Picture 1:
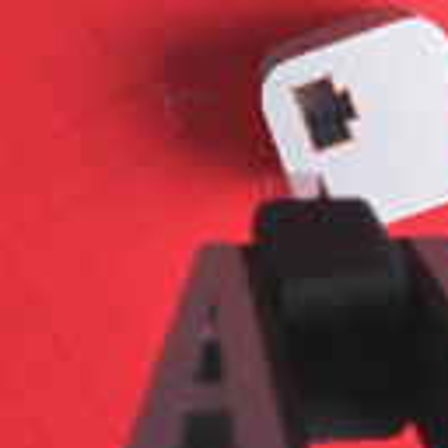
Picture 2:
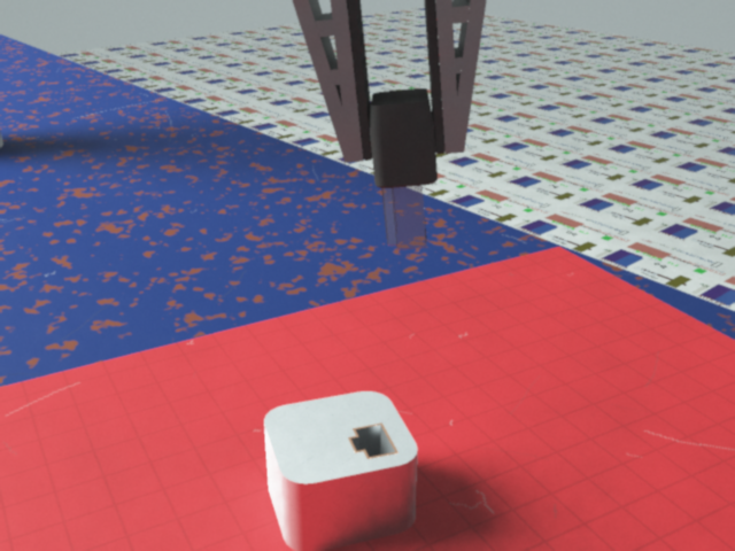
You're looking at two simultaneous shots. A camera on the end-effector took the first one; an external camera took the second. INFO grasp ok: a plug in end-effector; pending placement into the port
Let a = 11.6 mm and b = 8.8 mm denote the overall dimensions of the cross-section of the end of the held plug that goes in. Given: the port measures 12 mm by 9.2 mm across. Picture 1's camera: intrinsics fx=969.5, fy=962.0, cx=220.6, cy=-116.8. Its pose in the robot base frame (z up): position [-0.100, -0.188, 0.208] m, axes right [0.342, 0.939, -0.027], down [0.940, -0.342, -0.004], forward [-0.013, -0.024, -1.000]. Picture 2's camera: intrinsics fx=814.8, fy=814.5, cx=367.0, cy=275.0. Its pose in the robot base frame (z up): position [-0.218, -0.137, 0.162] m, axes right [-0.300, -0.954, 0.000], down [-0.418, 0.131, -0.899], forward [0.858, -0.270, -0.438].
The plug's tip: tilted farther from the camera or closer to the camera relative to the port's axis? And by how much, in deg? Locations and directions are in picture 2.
Closer, 2.9°

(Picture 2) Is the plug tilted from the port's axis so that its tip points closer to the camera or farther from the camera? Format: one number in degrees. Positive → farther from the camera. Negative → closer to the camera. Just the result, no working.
-2.9

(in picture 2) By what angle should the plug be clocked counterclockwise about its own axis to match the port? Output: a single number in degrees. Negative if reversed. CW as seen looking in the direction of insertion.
+19.6

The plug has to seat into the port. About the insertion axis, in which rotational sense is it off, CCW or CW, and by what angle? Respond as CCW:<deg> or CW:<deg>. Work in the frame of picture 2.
CW:19.6

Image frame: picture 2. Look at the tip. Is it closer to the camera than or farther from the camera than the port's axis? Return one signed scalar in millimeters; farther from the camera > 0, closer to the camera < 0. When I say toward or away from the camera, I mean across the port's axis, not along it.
-0.5

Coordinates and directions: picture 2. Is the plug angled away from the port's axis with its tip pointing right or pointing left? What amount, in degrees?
Right, 5.8°

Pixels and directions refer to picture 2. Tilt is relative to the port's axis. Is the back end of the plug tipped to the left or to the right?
left

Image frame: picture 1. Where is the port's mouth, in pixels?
[322, 113]

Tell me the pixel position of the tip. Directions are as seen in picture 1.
[291, 218]

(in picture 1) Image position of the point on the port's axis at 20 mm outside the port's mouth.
[332, 143]

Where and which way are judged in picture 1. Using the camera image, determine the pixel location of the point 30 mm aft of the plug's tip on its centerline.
[340, 345]

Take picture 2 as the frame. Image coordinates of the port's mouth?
[374, 440]

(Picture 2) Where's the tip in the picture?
[411, 240]

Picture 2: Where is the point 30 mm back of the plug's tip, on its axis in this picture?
[400, 108]

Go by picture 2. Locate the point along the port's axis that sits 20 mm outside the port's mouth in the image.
[375, 375]

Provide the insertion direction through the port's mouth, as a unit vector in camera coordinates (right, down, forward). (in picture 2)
[0.00, 0.90, 0.44]

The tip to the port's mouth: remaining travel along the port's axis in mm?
56.6 mm

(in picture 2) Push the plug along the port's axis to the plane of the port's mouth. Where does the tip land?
[406, 442]

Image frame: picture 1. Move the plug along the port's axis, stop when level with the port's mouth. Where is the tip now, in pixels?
[277, 111]
